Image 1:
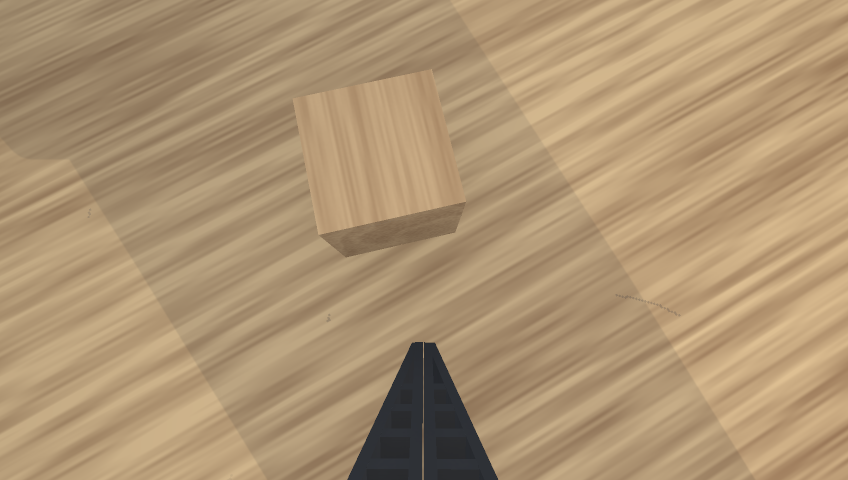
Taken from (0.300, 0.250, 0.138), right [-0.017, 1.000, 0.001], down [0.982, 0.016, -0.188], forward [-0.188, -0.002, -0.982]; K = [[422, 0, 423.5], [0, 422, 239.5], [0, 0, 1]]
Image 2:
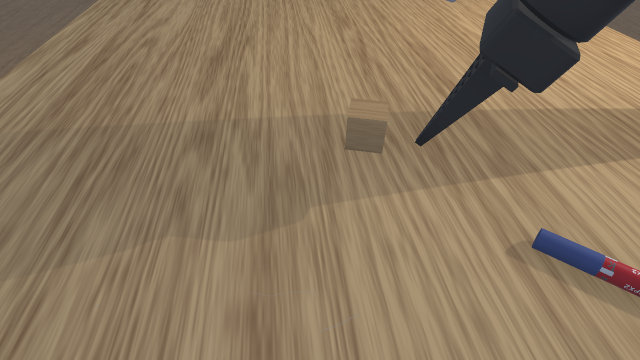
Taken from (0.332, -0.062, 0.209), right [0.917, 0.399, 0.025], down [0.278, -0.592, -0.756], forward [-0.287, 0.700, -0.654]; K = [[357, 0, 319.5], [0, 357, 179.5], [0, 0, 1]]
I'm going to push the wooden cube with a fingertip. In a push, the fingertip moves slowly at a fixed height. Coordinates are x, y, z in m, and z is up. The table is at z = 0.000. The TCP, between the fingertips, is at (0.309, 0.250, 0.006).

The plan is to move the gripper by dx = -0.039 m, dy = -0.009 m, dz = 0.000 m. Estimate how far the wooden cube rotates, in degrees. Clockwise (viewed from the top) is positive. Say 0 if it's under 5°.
0

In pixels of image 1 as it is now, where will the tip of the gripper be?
(396, 227)
